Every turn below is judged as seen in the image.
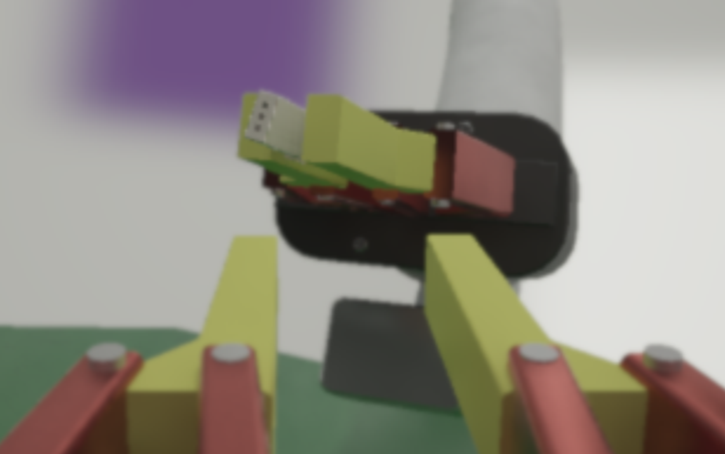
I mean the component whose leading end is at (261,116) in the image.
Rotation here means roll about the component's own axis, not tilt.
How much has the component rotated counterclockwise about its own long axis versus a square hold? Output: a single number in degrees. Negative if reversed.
-13.6

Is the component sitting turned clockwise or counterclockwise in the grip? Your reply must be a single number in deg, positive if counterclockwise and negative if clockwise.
-13.6
